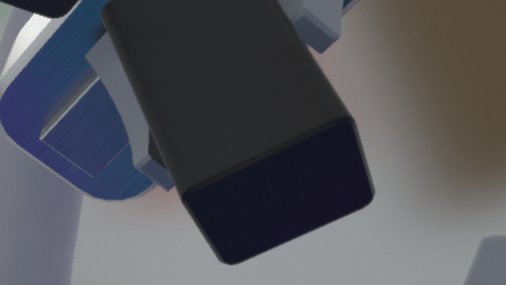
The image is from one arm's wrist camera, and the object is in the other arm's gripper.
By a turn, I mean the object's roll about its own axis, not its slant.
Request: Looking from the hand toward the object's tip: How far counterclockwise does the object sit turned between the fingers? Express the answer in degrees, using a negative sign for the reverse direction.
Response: 27
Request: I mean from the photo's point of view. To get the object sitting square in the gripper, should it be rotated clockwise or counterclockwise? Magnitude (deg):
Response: 27° counterclockwise
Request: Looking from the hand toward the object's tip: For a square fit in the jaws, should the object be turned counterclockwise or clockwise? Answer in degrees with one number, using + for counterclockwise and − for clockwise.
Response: -27
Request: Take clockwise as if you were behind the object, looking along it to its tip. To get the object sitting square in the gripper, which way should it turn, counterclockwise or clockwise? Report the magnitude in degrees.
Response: 27° clockwise
